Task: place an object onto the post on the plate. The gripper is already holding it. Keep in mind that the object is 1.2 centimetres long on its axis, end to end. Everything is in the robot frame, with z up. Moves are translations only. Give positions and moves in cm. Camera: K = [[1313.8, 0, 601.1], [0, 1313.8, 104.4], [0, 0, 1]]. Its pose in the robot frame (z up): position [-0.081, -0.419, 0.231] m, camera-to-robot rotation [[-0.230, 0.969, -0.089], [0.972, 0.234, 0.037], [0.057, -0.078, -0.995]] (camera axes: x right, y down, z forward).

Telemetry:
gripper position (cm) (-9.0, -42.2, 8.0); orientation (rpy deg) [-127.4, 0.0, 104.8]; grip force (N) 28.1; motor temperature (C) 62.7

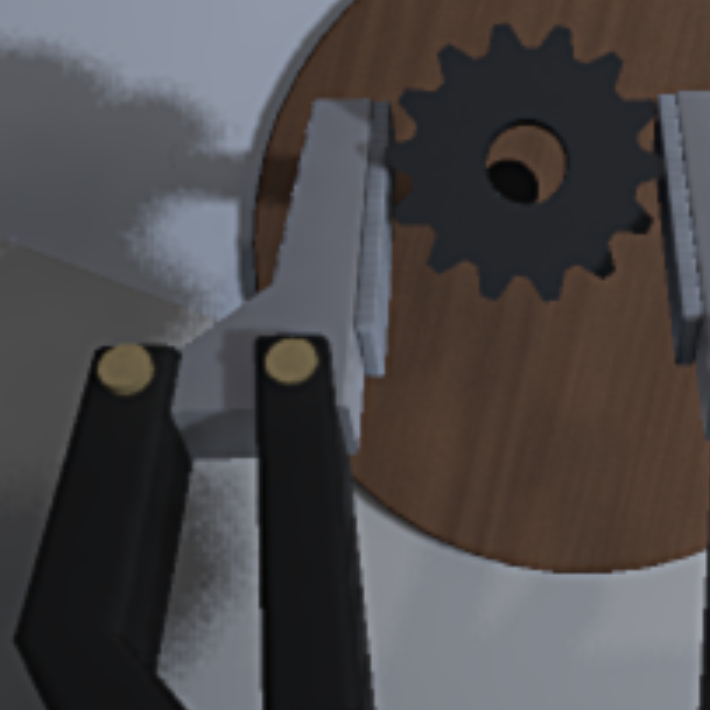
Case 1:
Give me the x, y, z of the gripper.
(-9.0, -42.2, 8.0)
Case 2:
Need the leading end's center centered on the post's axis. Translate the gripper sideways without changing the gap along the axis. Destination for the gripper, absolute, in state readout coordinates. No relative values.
(-8.7, -42.4, 8.0)
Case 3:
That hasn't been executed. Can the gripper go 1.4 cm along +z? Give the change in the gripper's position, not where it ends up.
(0.0, 0.0, 1.4)
